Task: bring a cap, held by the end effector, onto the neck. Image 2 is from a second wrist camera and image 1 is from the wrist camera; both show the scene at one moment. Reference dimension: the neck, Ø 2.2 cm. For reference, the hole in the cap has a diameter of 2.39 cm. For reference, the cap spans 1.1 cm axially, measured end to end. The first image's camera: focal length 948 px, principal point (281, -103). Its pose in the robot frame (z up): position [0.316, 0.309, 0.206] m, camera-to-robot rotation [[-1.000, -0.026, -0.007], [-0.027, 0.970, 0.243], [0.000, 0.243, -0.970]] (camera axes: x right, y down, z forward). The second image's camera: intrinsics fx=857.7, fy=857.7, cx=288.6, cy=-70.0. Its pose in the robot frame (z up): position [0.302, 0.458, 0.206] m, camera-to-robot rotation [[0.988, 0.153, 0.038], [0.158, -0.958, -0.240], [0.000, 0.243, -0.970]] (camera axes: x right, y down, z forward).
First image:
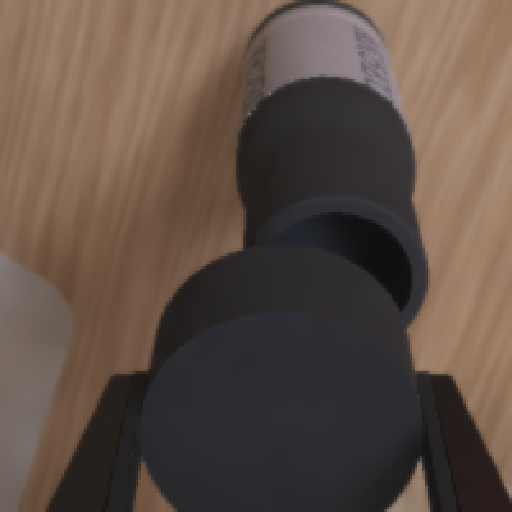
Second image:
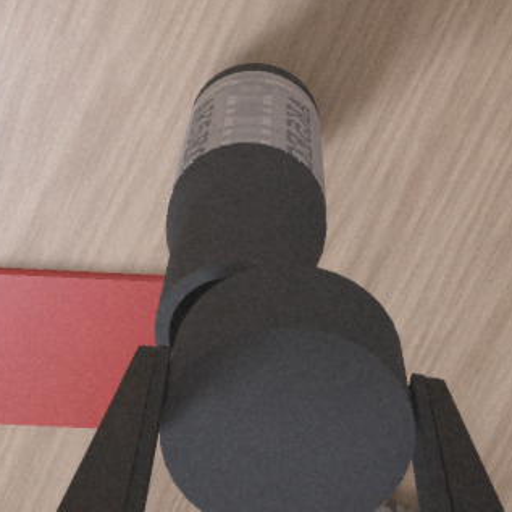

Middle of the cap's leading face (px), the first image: (281, 354)
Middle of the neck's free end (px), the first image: (335, 281)
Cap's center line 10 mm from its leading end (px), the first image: (281, 426)
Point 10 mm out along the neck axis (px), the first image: (340, 341)
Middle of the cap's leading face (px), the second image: (287, 362)
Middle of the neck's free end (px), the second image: (237, 336)
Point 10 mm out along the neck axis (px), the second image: (232, 394)
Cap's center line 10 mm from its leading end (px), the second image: (287, 429)
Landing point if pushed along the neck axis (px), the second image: (287, 318)
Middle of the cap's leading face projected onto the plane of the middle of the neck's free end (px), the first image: (281, 307)

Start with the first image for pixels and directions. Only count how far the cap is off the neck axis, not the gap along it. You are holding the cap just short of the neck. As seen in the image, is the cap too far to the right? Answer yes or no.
No

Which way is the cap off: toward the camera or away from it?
Away from the camera, 3.2 mm.
